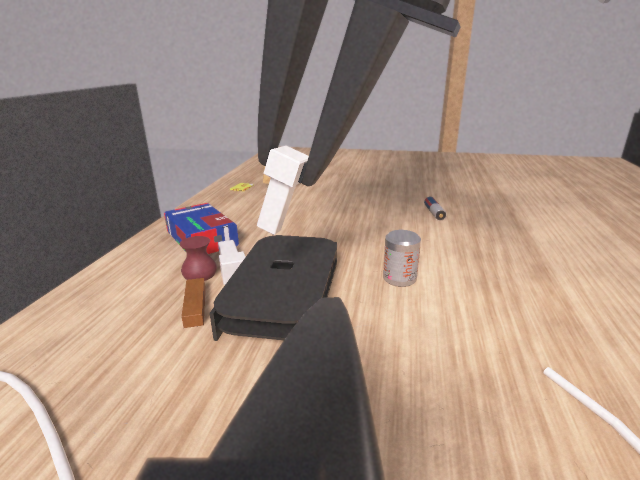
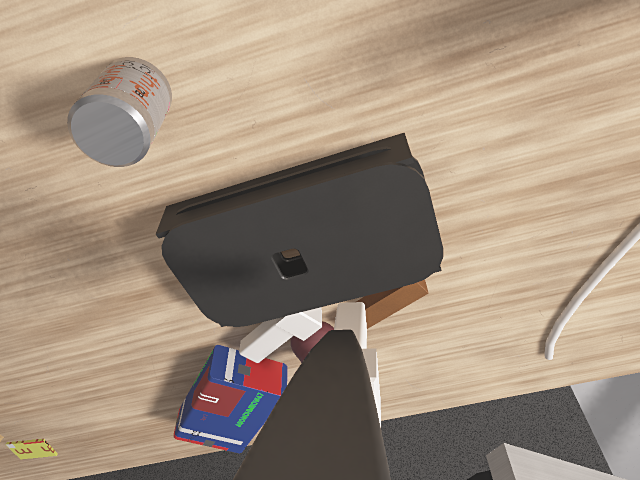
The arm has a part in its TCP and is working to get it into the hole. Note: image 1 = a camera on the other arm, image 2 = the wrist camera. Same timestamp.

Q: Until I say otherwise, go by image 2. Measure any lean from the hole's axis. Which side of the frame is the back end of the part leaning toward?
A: Left
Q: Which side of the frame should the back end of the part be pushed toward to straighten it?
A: Right
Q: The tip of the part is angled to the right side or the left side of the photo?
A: It is angled to the right side.
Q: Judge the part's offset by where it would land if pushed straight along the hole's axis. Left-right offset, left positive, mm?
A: -28.7 mm
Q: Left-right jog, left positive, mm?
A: 28.7 mm
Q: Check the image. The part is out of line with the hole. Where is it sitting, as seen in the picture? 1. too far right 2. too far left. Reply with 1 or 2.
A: 1
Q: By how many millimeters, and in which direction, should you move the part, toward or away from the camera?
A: 9.2 mm away from the camera
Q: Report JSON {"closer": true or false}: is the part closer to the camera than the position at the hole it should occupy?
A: {"closer": true}
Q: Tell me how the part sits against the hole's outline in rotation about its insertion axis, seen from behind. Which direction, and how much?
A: Clockwise, 12.1 degrees
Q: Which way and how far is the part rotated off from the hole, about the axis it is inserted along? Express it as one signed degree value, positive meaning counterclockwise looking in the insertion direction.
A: -12.1°
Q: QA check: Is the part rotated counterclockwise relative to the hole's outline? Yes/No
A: No
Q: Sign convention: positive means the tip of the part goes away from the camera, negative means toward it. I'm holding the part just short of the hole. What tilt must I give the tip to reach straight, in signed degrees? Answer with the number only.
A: -18.6
